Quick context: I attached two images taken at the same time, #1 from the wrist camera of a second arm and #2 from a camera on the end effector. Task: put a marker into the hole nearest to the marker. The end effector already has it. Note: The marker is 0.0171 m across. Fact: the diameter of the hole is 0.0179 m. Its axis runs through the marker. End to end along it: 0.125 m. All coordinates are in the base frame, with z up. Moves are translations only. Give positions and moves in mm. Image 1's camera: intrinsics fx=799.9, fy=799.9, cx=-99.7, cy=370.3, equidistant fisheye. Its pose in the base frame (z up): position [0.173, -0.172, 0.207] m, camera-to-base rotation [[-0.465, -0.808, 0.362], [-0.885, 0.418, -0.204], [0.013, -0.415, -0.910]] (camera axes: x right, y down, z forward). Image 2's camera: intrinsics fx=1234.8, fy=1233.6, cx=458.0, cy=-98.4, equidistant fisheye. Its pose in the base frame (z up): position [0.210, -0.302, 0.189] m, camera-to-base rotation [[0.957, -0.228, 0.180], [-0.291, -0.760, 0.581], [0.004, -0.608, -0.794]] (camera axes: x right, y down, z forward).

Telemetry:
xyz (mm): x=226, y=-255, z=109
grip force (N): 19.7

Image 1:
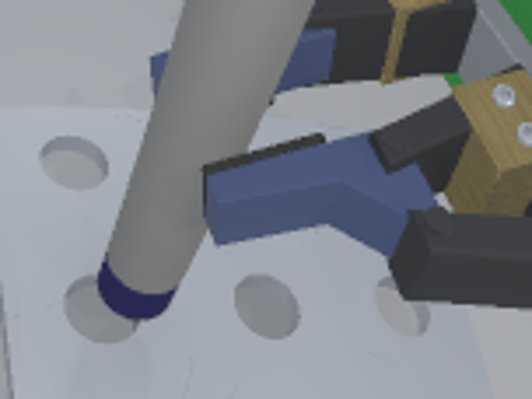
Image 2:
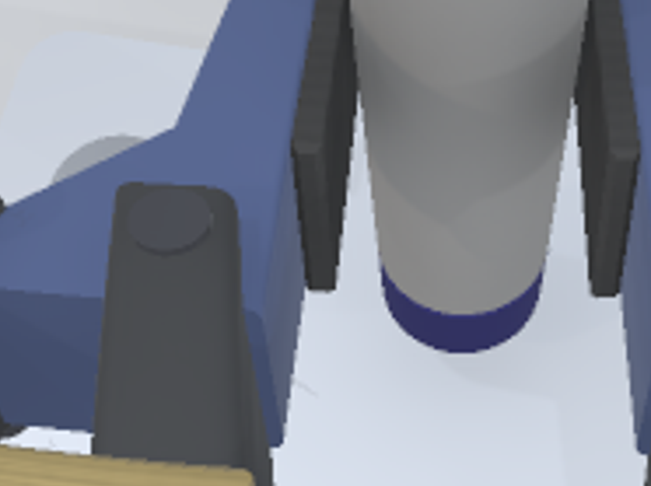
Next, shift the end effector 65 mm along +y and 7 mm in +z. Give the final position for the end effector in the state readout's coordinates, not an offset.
x=226, y=-190, z=116
